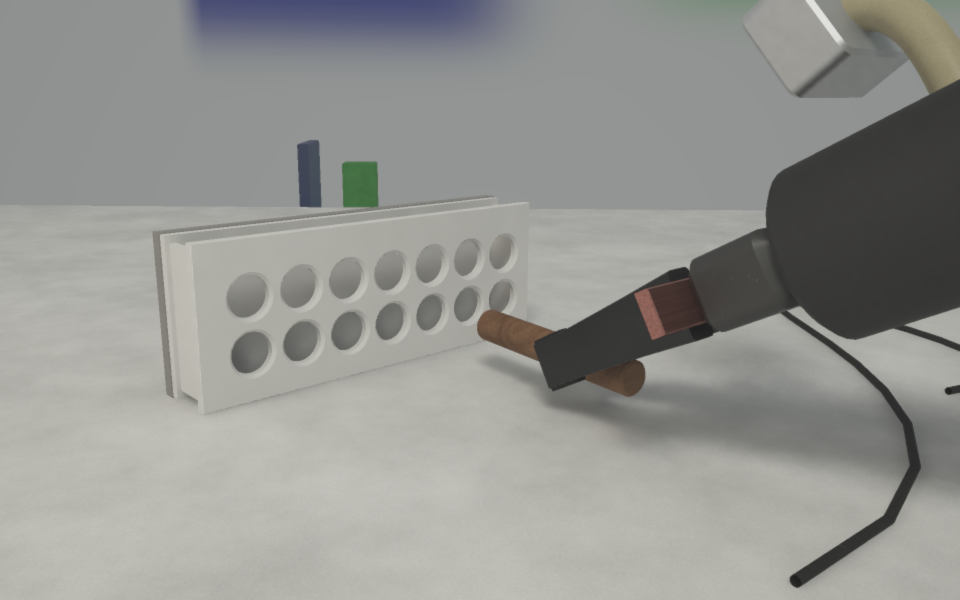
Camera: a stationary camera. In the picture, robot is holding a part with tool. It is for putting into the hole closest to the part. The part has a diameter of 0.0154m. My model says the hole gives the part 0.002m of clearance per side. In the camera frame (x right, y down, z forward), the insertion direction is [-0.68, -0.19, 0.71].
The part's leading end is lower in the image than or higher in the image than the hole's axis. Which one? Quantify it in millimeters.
3 mm higher

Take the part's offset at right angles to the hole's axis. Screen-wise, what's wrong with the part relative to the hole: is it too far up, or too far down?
It's too far up on the screen.

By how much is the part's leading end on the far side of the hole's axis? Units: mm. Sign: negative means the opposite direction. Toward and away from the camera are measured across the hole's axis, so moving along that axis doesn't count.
3

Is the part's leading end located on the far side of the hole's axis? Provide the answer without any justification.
Yes

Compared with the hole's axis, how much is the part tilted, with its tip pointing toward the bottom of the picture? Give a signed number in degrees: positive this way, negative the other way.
-2.6

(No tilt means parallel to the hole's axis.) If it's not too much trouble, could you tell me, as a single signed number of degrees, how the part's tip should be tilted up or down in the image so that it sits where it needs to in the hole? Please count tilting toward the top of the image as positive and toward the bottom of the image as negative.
-2.6°

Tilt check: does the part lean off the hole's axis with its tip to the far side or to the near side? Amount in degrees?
4.8 degrees to the far side

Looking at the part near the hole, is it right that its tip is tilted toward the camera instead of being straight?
No

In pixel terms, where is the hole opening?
[432, 313]

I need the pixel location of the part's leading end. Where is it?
[487, 324]

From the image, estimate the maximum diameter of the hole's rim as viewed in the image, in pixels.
38

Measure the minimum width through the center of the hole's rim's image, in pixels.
28

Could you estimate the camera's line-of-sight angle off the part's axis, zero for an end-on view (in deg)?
41.1

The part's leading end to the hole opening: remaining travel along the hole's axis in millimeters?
37 mm

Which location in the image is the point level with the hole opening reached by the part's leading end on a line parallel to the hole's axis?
[439, 309]

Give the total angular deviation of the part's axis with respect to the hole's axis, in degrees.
5.5
